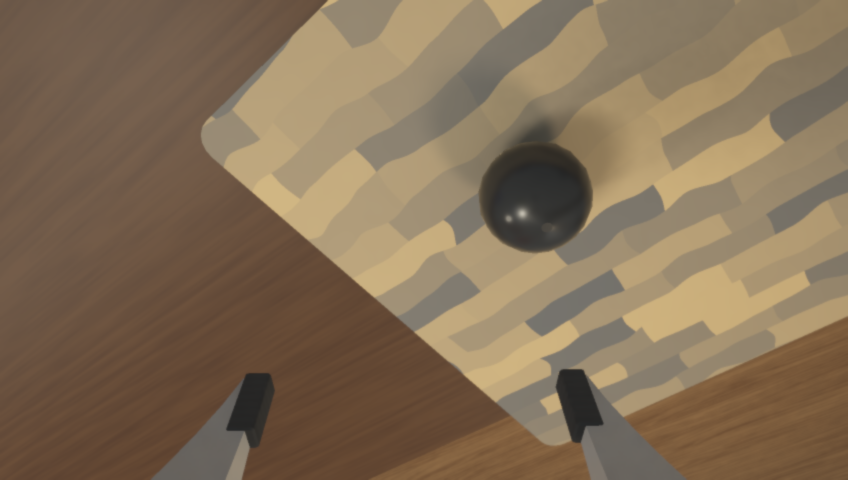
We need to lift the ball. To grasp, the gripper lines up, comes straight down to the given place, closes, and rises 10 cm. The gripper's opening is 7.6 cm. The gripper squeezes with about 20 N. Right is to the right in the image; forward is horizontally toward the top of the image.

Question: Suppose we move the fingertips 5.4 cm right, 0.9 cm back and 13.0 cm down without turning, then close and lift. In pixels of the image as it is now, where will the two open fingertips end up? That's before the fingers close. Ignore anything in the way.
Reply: (447, 184) and (598, 183)

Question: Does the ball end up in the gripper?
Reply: Yes.

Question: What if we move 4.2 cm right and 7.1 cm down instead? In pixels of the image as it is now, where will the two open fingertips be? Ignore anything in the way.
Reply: (424, 233) and (618, 232)

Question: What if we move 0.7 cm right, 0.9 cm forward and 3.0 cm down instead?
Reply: (313, 283) and (558, 281)

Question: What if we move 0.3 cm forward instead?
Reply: (271, 373) and (558, 369)

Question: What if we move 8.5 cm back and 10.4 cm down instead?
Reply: (345, 333) and (486, 331)
